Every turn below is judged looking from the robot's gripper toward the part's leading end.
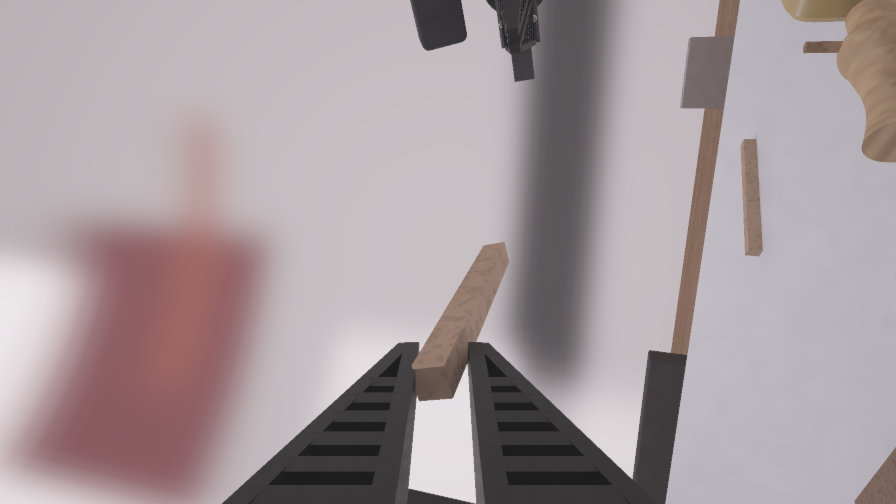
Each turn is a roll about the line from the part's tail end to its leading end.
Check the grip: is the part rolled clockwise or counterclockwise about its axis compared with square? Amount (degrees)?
15° counterclockwise
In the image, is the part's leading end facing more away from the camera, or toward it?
away
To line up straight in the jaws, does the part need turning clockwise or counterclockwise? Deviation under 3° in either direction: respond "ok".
clockwise
